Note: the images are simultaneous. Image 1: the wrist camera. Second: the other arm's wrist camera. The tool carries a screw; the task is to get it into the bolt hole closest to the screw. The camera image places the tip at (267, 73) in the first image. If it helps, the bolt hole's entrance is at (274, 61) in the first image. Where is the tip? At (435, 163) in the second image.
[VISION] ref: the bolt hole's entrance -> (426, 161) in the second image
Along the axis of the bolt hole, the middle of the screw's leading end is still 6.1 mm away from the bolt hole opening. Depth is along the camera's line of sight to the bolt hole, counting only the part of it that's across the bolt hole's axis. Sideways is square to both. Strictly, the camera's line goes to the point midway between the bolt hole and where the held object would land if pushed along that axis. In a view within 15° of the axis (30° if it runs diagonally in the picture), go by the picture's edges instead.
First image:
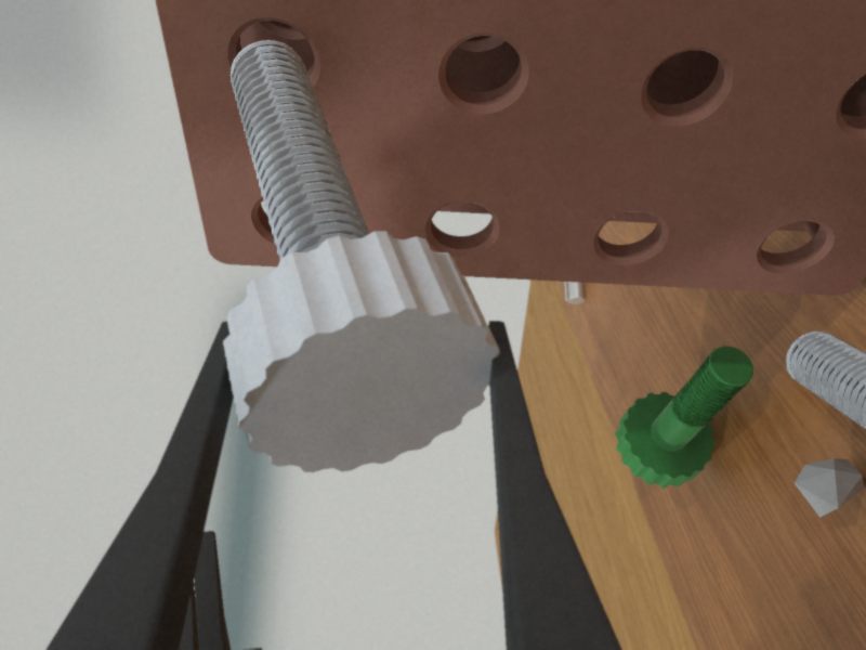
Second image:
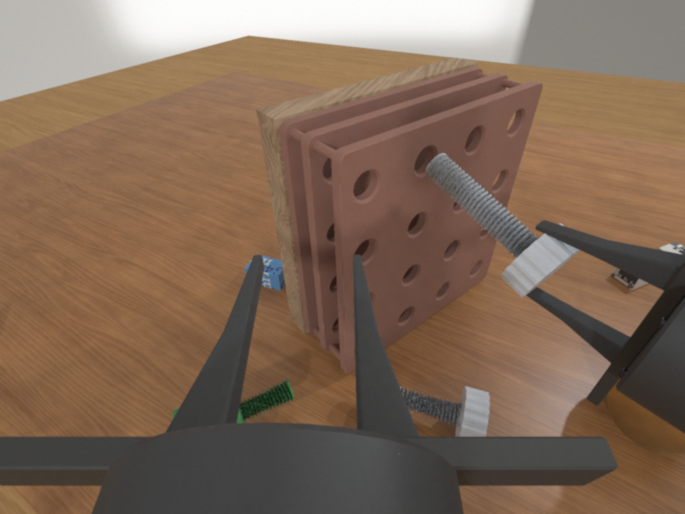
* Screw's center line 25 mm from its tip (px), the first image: (290, 144)
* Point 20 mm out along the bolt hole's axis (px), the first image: (260, 114)
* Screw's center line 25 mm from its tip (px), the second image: (465, 191)
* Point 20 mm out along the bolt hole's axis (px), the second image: (453, 173)
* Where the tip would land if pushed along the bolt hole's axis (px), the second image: (427, 160)
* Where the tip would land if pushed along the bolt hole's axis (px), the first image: (271, 57)
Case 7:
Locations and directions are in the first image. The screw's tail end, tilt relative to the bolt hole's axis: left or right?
Right
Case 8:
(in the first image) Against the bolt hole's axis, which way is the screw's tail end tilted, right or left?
Right
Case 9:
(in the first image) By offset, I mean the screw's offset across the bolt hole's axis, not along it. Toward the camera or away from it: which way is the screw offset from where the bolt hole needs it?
Toward
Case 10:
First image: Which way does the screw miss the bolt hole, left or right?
left
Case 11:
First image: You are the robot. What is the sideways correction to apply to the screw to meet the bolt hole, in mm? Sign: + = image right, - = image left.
+0.8 mm
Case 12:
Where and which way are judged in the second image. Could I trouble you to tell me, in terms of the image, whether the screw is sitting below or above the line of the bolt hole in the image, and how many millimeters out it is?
Above, 1.0 mm
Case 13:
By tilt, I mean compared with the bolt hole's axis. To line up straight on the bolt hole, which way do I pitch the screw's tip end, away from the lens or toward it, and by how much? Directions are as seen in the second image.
Away from the lens, 9°
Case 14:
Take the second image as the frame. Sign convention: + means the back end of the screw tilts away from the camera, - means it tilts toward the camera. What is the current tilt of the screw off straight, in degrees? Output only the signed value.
+9
